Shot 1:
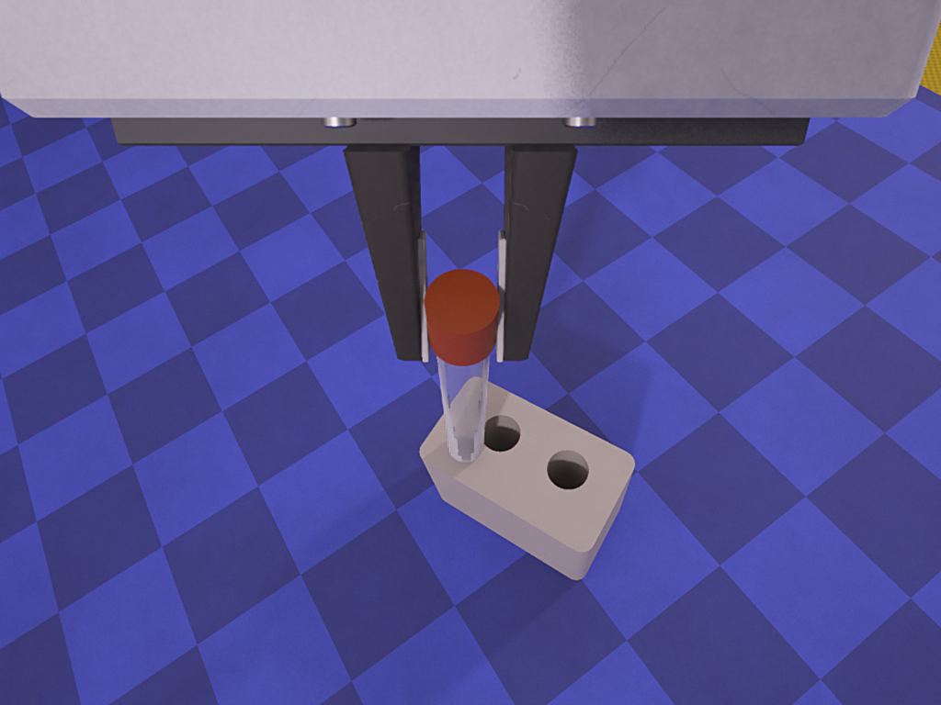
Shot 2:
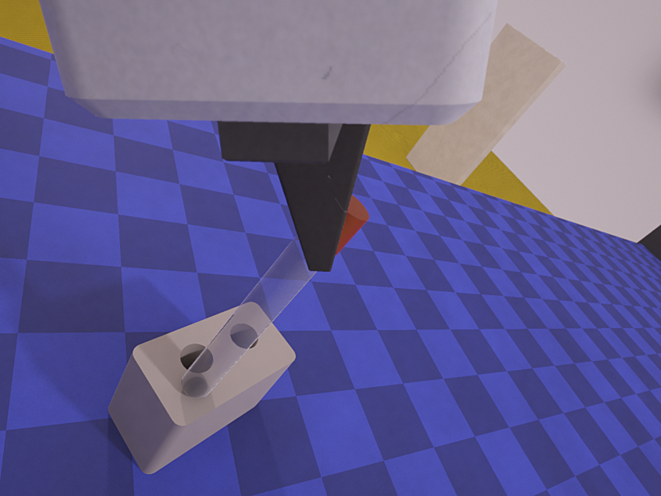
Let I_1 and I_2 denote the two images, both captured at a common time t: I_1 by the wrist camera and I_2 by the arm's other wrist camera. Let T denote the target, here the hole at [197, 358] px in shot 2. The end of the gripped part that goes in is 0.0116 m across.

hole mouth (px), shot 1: x=500, y=433
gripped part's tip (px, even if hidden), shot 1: x=465, y=445
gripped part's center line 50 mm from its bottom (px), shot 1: x=464, y=388
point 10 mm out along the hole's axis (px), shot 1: x=498, y=420
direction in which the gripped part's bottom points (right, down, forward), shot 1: [0.00, 0.43, 0.90]
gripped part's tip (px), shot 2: x=195, y=385
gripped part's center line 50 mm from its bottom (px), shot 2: x=266, y=300
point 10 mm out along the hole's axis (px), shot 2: x=205, y=344
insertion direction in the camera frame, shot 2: [-0.50, 0.68, 0.54]
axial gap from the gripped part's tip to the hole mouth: 1 mm
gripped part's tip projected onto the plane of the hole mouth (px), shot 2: x=194, y=386
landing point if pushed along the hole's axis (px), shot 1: x=466, y=446
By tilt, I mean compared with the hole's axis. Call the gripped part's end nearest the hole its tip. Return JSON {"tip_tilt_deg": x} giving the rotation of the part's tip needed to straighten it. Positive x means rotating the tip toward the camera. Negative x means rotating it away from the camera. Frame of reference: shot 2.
{"tip_tilt_deg": -7}
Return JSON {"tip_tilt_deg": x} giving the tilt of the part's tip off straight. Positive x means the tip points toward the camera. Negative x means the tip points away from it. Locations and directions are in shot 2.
{"tip_tilt_deg": 7}
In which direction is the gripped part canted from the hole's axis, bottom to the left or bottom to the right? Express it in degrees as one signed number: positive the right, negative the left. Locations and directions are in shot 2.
-5
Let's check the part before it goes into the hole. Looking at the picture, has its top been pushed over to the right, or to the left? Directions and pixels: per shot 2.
Right
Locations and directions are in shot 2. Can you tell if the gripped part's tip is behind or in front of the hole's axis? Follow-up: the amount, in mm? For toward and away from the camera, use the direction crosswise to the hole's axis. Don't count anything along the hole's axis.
in front, 11 mm
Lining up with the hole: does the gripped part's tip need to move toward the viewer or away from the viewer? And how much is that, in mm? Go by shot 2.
away, 11 mm
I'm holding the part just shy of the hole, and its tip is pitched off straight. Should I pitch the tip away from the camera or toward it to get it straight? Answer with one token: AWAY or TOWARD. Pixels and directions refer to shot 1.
TOWARD
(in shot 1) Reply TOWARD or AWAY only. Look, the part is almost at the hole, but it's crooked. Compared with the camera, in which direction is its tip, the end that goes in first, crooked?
AWAY
